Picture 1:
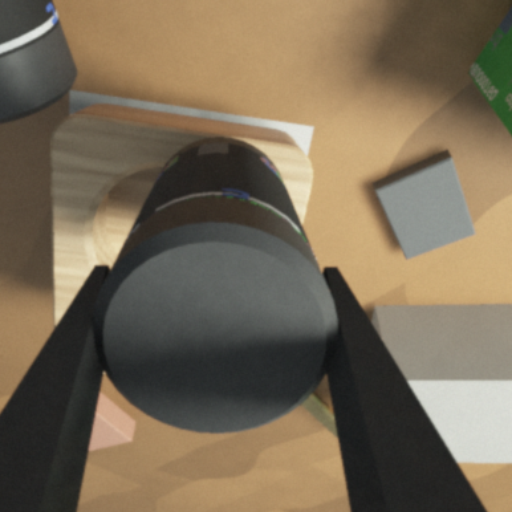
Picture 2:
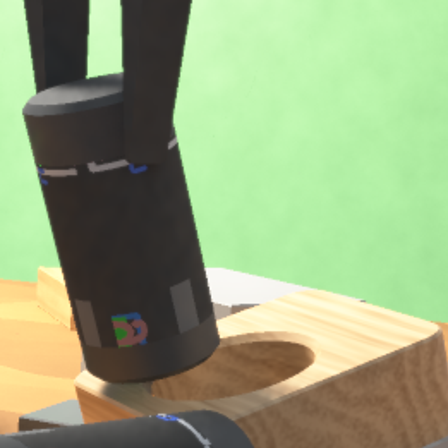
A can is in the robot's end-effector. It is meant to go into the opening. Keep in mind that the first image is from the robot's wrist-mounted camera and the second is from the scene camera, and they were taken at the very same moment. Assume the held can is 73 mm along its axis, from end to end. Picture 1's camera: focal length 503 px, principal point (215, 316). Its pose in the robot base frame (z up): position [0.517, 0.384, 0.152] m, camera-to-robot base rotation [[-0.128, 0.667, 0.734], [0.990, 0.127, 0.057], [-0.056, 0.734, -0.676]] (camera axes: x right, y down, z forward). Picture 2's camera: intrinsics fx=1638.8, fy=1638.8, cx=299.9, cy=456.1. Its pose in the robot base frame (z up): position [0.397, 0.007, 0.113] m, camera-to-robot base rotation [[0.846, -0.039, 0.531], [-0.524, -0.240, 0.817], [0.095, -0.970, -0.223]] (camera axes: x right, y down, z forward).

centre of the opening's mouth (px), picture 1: (166, 245)
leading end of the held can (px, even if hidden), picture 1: (220, 205)
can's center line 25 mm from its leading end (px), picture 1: (218, 235)
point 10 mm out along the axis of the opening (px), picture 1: (163, 258)
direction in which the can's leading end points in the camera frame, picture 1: [0.02, -0.48, 0.88]
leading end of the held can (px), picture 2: (155, 360)
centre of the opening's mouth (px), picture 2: (231, 364)
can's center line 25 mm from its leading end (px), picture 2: (134, 271)
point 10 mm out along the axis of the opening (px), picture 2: (224, 329)
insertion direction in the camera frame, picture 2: [0.19, 0.90, 0.38]
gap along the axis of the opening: 4 mm
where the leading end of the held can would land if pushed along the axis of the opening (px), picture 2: (158, 373)
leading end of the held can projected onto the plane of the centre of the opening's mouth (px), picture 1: (220, 201)

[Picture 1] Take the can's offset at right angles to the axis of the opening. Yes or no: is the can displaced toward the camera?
Yes

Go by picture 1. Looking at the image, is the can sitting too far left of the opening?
No

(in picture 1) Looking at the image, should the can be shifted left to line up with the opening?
Yes

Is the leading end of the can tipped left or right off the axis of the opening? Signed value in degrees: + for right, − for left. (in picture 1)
0

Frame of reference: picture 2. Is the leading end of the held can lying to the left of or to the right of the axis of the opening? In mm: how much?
20 mm left

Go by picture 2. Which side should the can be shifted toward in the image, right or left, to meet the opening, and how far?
Right, 20 mm
